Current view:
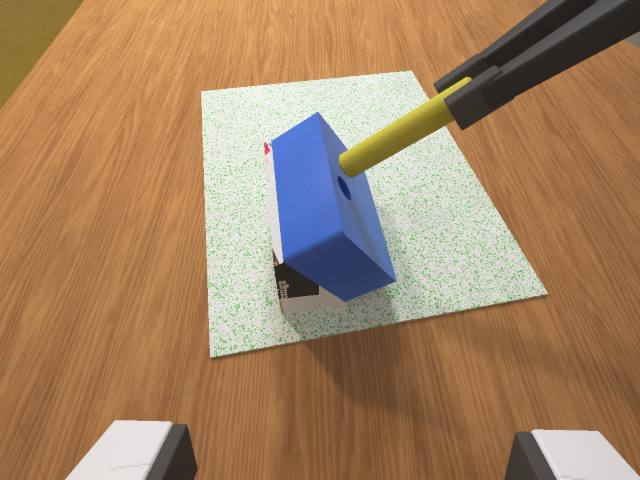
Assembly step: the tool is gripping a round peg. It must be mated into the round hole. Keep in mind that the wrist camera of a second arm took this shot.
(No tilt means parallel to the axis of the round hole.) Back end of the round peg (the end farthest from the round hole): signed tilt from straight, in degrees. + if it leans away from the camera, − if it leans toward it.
-9°

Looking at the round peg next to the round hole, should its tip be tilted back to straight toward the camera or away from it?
Its tip should be tilted back toward the camera.

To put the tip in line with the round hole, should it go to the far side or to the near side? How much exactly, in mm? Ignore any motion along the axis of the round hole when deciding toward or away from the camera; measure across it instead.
Can't tell exactly from this view: somewhere between 9.0 mm to the near side and 1.0 mm to the far side. A closer look or another angle would help.
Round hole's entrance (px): (344, 188)
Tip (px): (345, 167)
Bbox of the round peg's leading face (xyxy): [338, 157, 351, 176]
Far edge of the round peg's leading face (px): (348, 165)
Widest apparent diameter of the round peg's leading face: 21 px
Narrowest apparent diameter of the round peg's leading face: 8 px
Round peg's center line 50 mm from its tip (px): (423, 120)
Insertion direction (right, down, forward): [-0.84, 0.40, 0.37]
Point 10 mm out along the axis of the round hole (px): (359, 180)
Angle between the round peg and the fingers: 8°
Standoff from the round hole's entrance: 4.9 mm
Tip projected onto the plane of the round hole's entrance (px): (338, 171)
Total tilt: 10°
